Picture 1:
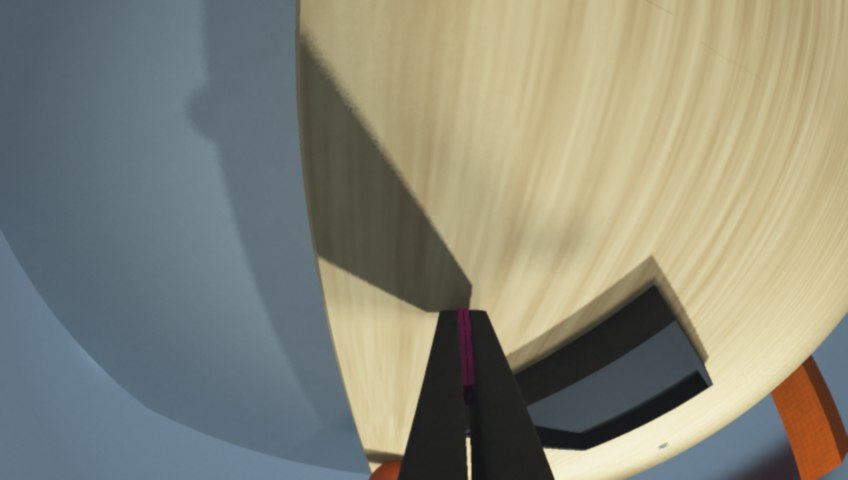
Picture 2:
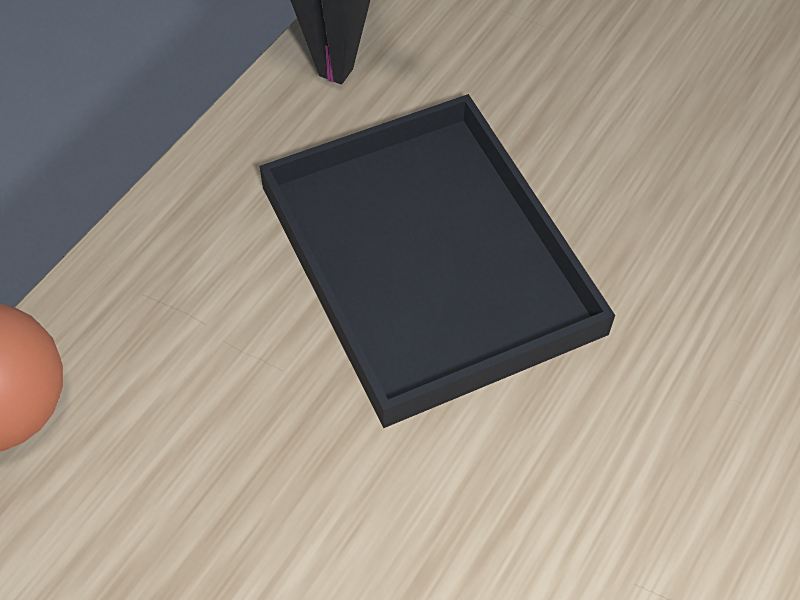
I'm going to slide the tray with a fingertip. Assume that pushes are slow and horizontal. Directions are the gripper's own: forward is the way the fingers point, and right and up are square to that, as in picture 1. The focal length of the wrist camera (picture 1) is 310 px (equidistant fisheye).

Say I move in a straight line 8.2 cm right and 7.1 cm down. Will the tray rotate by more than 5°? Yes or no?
No

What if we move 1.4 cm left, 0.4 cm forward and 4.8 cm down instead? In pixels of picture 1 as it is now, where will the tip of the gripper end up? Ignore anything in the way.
[422, 375]

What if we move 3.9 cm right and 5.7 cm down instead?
[531, 388]

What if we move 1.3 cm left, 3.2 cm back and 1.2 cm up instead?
[415, 395]

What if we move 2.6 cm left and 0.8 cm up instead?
[379, 303]
